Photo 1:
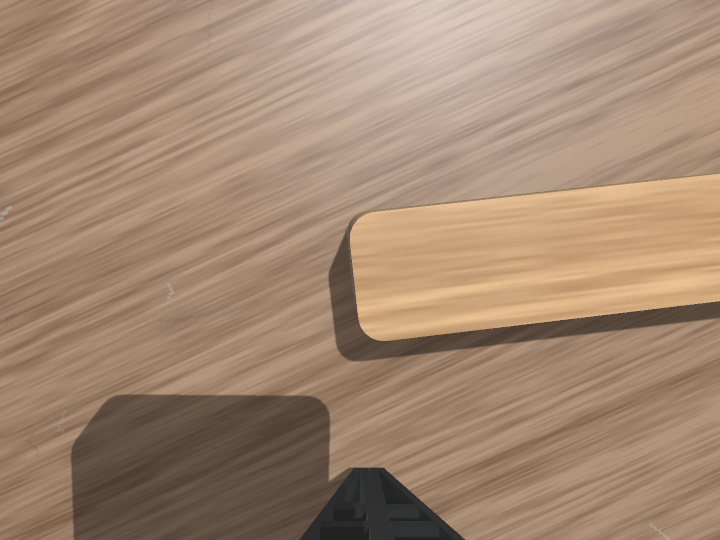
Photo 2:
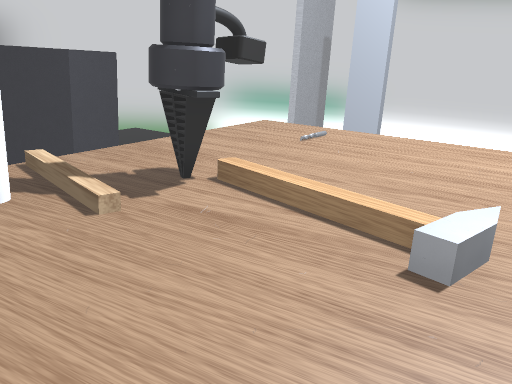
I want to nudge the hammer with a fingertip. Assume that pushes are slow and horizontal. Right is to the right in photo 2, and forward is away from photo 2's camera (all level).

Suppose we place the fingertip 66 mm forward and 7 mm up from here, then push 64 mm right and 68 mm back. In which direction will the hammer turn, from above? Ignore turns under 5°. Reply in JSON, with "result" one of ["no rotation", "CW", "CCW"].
{"result": "no rotation"}
